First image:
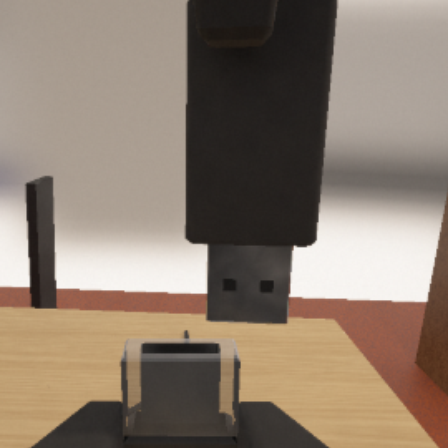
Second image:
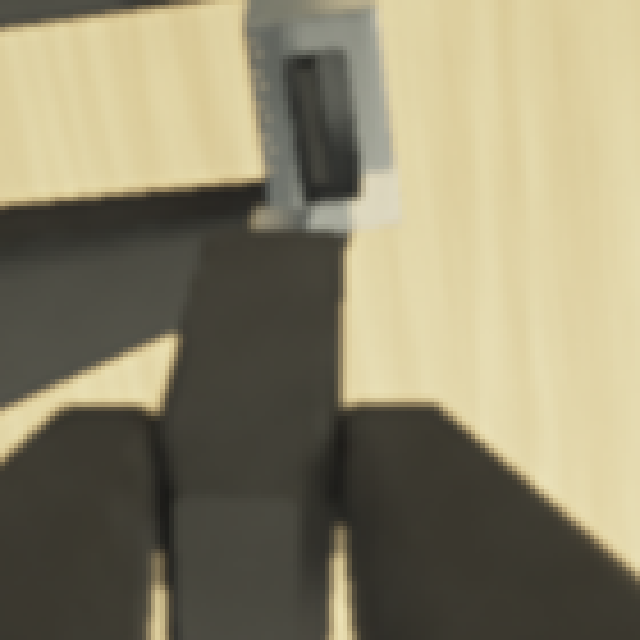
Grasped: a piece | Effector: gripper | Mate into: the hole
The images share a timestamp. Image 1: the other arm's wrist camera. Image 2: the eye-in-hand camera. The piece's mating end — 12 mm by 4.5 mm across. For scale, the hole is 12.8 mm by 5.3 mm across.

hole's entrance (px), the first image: (180, 348)
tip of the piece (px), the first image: (246, 318)
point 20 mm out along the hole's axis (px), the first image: (180, 220)
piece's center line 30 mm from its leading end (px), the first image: (257, 100)
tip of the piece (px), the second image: (284, 277)
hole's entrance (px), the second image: (323, 128)
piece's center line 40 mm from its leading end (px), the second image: (246, 529)
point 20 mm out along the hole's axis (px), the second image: (324, 212)
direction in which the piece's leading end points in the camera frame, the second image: [0.08, -0.45, 0.89]
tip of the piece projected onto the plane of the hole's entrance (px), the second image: (285, 250)
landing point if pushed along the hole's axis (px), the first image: (245, 357)

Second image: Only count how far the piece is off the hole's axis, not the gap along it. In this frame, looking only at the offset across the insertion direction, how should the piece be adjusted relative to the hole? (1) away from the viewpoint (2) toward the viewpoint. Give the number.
2

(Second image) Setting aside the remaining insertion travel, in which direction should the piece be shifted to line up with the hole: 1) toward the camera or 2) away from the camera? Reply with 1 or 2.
1

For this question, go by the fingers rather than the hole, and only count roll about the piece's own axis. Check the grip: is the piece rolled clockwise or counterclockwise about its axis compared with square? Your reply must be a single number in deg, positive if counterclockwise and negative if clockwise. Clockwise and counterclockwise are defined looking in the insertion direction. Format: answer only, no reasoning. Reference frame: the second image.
0

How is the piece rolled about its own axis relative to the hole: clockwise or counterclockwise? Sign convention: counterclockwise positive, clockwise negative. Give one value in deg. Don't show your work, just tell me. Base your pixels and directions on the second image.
-8

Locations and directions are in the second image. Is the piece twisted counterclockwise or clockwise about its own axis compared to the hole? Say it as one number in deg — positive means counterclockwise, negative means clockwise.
-8

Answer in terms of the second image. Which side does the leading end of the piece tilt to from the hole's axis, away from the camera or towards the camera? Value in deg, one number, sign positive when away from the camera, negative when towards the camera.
0

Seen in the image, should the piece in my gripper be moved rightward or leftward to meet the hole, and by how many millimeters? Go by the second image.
Rightward, 2.9 mm

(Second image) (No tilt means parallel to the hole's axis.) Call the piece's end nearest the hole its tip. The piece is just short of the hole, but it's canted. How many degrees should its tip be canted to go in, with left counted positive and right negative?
+2°

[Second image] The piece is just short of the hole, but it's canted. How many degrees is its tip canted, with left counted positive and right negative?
-2°

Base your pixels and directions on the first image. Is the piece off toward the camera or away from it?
toward

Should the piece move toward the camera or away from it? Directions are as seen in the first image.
away

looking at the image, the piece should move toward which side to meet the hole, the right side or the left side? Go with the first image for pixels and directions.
the left side

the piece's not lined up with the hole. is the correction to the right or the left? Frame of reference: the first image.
to the left
